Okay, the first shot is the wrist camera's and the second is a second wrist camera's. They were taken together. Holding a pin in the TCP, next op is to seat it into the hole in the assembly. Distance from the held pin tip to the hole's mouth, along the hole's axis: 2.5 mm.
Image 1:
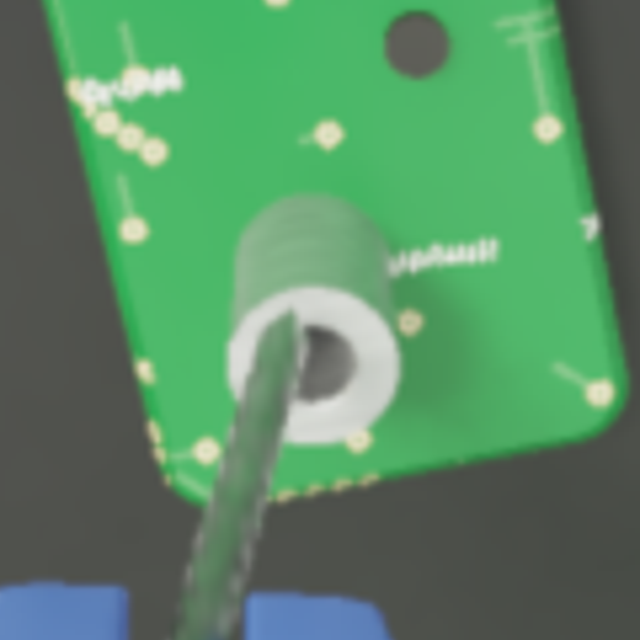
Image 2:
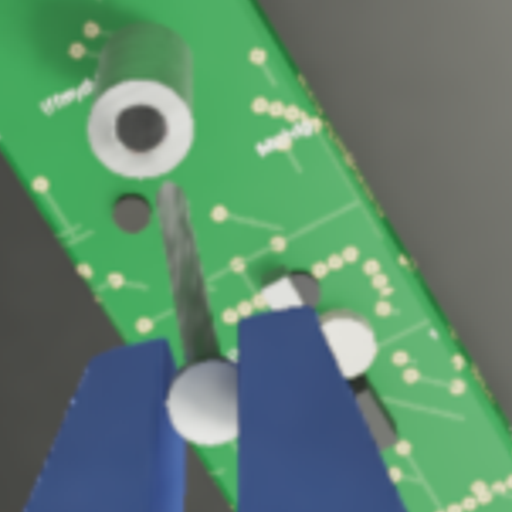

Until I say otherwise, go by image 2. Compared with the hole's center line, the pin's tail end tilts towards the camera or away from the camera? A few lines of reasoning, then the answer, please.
If it were straight, the pin would be seen about 25° from end-on
It's seen about 21° from end-on
Its tail end leans 25 - 21 = 4° towards the camera, so its leading end points away from the camera
So: Towards

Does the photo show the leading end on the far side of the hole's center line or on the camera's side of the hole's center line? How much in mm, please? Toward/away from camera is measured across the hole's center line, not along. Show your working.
Image 2: leading end at [167, 182], hole at [140, 129]
Image 1: leading end at [291, 310], hole at [313, 366]
Let g be the gap along the axis, d the offset away from image 2's camera, and s the offset to the right in image 2
s ≈ 2.5 mm
In image 2 it looks 4.1 mm out along the axis: 0.4 g + 0.92 d - 0.02 s = 4.1
In image 1 it looks -2.8 mm out along the axis: 0.39 g - 0.85 d - 0.35 s = -2.8
Solving: g = 2.5 mm, d = 3.4 mm
So: Far side, 3.4 mm

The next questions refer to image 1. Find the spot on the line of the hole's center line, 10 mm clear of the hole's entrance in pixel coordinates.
[314, 450]

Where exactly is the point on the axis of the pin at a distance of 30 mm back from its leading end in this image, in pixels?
[202, 626]

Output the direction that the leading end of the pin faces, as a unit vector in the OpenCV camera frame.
[0.14, -0.35, 0.93]

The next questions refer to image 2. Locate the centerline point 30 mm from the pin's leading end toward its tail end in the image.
[200, 343]

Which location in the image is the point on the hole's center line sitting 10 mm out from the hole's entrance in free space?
[135, 181]

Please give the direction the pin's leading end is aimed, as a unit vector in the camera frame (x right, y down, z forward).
[-0.09, -0.17, 0.98]

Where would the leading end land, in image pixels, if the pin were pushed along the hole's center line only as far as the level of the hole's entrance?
[168, 169]

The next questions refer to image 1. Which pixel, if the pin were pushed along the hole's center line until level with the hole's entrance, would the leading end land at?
[291, 291]

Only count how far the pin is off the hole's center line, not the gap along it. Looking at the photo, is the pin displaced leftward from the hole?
Yes

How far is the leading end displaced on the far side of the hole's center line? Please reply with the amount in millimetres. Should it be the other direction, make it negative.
-4.1
